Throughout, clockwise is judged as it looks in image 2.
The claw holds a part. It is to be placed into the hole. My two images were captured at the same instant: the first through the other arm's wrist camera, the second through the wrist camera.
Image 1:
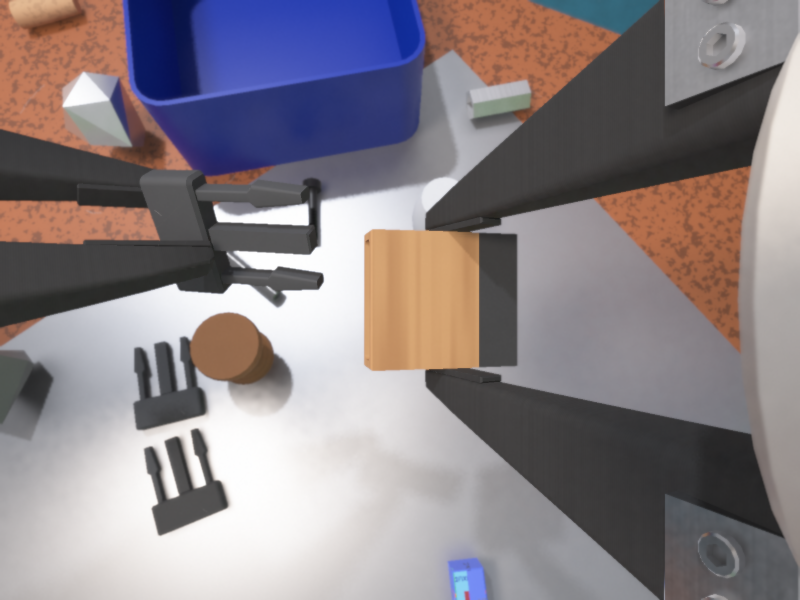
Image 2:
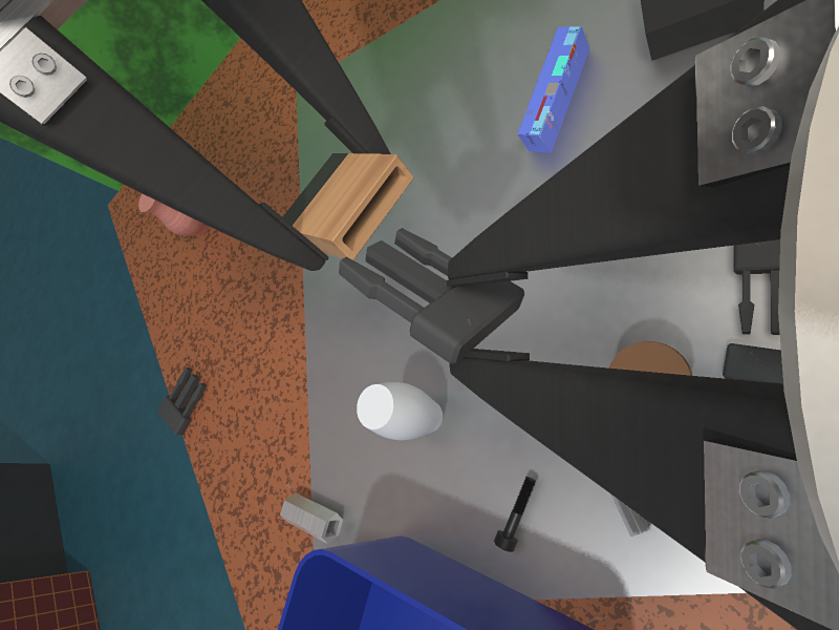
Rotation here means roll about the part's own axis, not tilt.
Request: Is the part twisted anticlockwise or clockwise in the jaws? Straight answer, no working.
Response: anticlockwise
